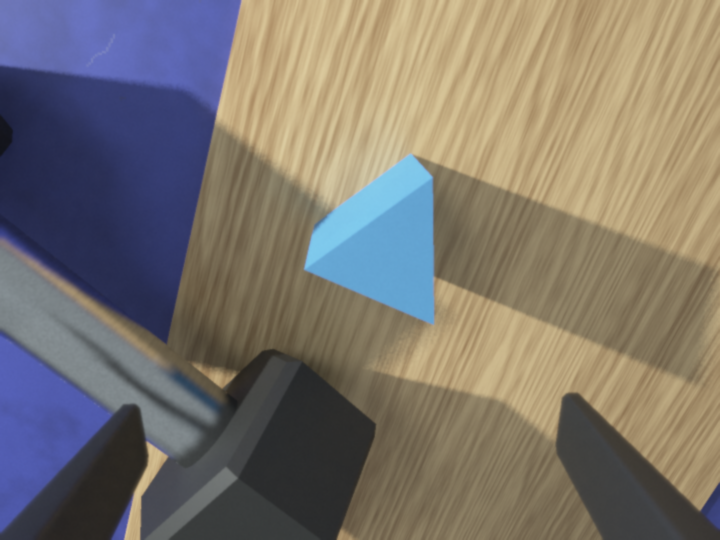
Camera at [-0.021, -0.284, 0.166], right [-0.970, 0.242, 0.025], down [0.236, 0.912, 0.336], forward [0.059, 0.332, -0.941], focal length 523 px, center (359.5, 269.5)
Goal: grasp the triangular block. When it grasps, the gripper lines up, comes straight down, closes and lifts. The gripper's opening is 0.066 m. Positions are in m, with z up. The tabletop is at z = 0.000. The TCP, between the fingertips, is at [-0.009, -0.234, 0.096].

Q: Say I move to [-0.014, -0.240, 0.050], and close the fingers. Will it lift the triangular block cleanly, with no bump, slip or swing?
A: No.

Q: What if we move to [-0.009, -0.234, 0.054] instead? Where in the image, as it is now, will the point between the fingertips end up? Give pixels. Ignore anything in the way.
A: [350, 316]

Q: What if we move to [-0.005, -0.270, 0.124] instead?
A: [216, 293]

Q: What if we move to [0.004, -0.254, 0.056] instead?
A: [270, 255]

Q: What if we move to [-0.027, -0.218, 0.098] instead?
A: [482, 488]

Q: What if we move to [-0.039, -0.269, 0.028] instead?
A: [429, 125]

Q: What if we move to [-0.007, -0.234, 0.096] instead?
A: [344, 428]

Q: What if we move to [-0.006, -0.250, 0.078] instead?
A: [314, 296]

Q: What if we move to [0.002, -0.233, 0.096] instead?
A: [287, 446]
